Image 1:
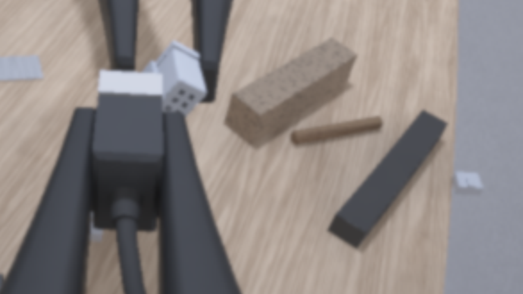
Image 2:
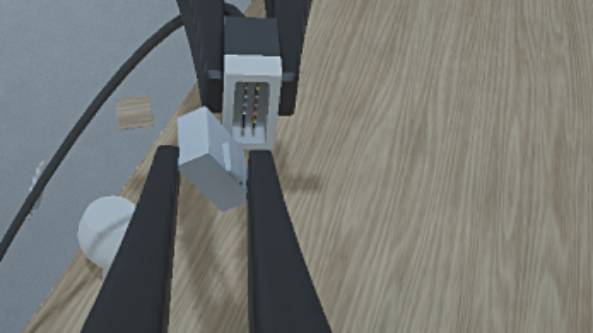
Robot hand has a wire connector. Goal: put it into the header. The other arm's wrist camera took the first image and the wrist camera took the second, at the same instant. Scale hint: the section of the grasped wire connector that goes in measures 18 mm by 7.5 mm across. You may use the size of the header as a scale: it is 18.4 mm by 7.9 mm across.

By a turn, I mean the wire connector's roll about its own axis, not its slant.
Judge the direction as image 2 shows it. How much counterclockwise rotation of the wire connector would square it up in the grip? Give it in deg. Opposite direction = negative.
-32
